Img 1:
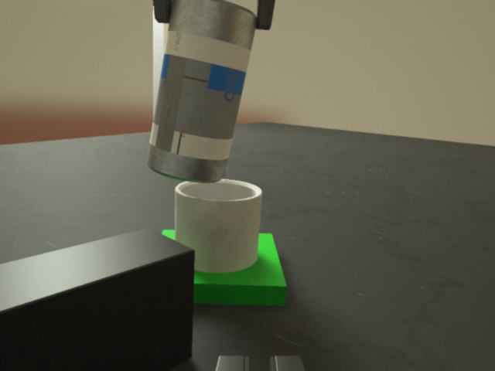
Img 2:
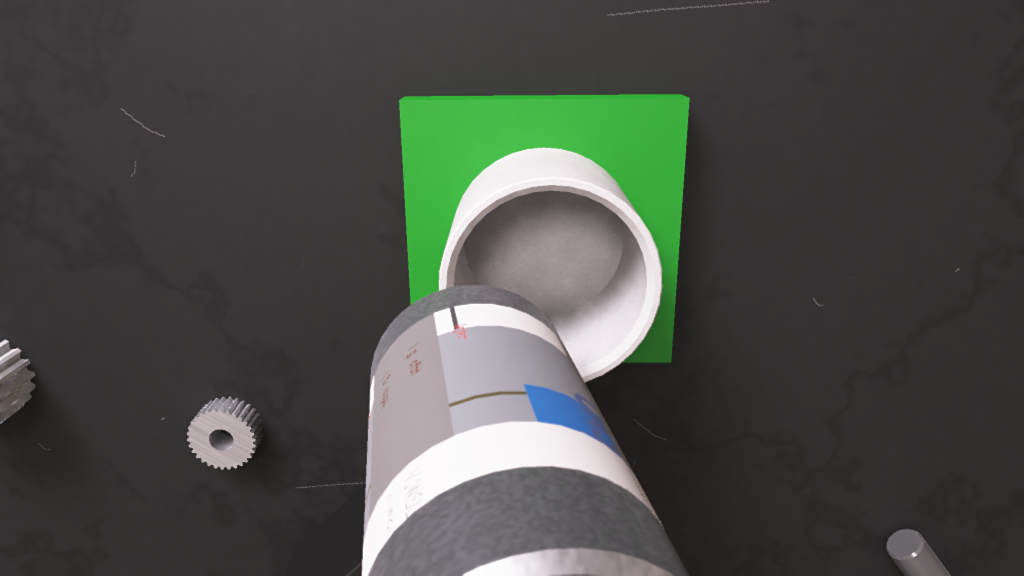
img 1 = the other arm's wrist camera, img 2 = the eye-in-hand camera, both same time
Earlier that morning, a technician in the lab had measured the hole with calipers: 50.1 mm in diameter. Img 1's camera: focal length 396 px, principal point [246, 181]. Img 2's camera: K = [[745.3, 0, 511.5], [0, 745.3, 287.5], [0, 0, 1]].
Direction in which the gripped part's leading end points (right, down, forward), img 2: [-0.16, -0.34, 0.93]
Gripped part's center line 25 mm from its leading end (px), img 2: [481, 424]
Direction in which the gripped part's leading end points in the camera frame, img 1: [-0.21, 0.95, 0.23]
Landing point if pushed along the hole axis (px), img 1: [185, 194]
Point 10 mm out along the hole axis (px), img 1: [219, 174]
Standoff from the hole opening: 14 mm
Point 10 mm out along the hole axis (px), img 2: [552, 301]
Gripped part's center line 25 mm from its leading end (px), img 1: [193, 131]
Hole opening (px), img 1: [219, 188]
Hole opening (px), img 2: [550, 288]

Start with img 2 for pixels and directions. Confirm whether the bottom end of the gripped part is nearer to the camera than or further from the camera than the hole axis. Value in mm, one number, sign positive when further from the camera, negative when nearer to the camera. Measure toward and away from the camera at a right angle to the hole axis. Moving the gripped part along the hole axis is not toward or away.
17

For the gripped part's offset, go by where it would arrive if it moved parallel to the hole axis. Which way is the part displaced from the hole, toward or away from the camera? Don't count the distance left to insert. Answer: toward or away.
away
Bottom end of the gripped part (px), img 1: [185, 171]
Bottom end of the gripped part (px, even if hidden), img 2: [469, 373]

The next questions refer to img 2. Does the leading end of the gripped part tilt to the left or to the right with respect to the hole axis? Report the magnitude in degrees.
9 degrees left

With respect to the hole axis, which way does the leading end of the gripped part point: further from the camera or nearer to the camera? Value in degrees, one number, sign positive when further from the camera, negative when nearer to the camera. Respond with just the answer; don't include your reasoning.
-1

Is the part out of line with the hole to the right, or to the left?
left

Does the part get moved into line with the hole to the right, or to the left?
right
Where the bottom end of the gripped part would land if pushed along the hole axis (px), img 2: [472, 349]

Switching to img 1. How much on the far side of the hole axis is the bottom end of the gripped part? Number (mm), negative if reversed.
-16

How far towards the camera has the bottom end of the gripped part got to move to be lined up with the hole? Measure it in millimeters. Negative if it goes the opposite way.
-16
